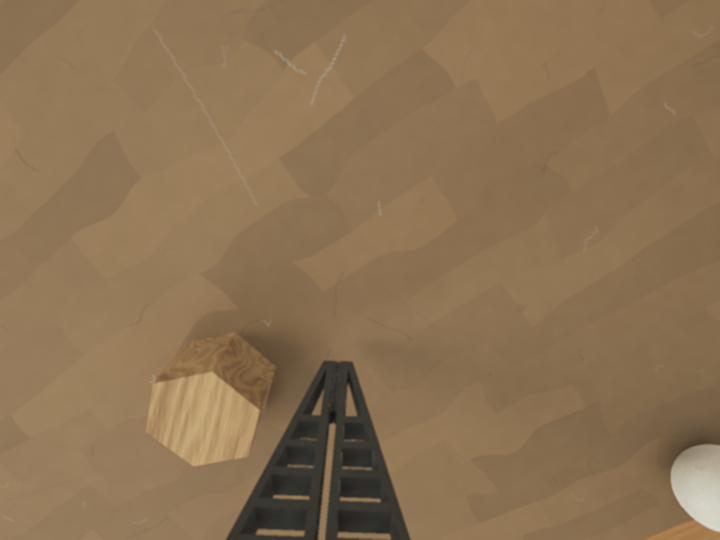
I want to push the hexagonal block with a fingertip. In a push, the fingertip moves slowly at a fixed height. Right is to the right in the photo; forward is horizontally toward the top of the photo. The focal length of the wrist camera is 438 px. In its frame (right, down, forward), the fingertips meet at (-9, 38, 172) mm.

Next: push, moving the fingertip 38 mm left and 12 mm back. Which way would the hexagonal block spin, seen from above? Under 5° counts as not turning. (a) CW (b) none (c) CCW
b

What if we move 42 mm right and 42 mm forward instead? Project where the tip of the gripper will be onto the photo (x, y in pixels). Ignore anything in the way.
(452, 268)

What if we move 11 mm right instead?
(366, 367)
